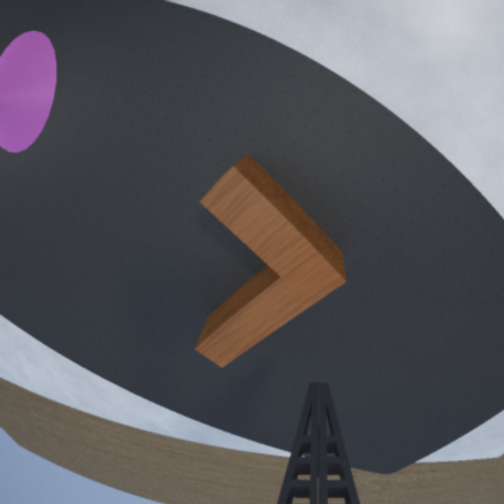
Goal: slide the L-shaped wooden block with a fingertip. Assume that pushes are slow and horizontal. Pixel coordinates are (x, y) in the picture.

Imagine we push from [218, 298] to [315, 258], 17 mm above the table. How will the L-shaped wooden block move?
It slides along with almost no turn.
